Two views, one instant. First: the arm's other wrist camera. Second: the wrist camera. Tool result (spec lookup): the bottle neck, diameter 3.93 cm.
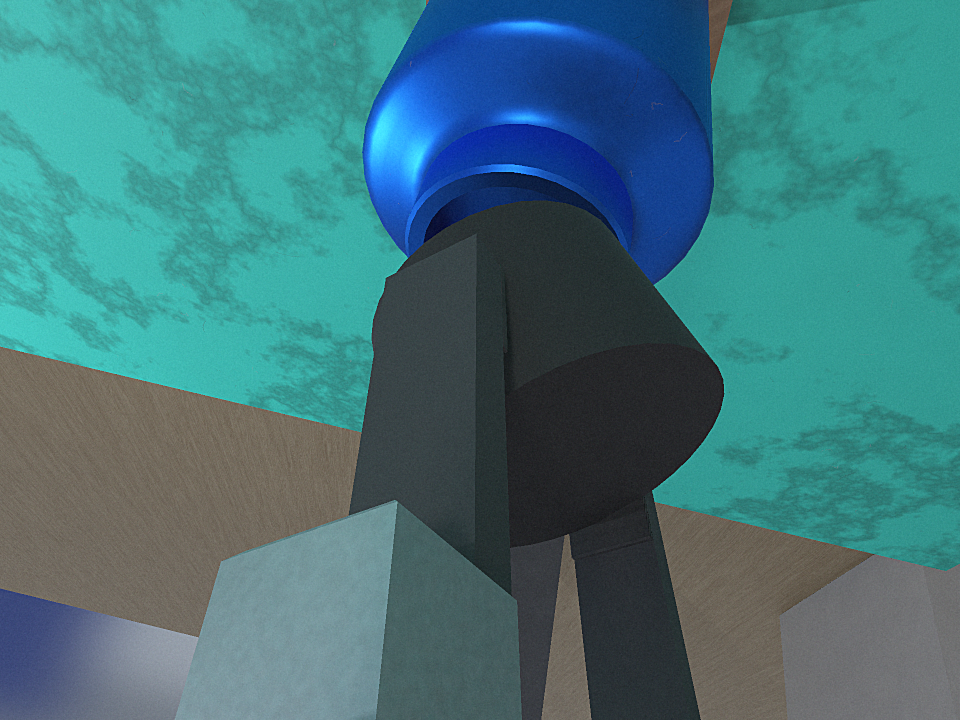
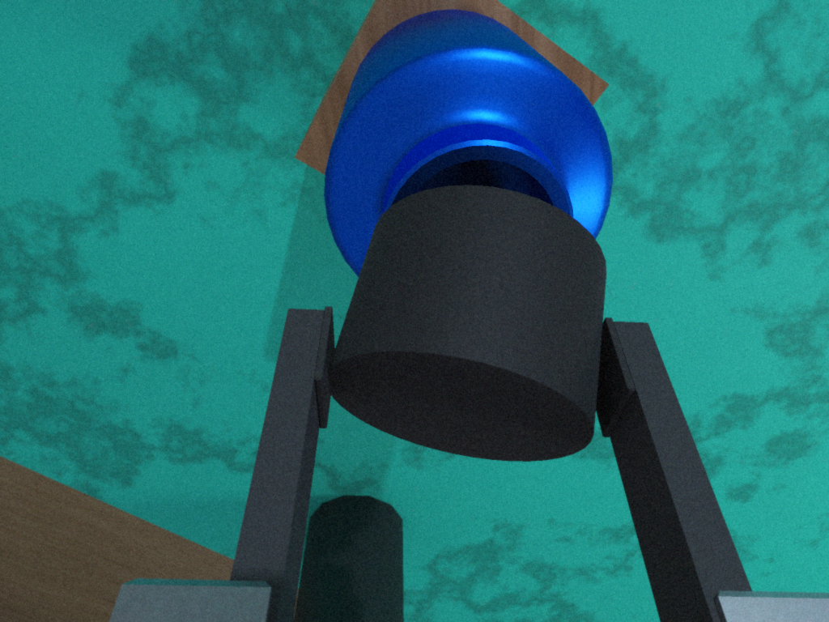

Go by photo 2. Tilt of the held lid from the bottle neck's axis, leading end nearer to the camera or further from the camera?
nearer

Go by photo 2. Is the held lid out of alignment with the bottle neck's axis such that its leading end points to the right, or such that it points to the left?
right

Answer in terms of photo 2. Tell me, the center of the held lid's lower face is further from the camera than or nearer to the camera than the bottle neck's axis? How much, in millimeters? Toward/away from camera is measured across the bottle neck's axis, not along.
0.0 mm
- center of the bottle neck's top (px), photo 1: (513, 264)
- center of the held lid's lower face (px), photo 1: (501, 314)
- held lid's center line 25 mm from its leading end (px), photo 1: (565, 432)
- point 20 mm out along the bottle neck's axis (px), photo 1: (492, 351)
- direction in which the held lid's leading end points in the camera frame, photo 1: [-0.34, -0.70, 0.63]
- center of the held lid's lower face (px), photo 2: (485, 265)
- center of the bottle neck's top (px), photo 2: (477, 237)
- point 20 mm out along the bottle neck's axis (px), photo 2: (490, 287)
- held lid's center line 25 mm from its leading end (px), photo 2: (460, 387)
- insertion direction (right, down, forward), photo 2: [-0.02, -0.54, 0.84]
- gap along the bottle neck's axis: 11.9 mm
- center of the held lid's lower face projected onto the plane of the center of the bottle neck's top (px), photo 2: (477, 237)
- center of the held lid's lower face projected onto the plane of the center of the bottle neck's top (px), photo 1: (513, 264)

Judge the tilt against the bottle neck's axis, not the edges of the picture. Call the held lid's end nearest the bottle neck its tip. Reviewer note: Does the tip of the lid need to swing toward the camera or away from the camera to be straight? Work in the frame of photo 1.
The tip needs to swing 8° toward the camera.

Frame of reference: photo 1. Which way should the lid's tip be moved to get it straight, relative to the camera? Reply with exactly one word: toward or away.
toward
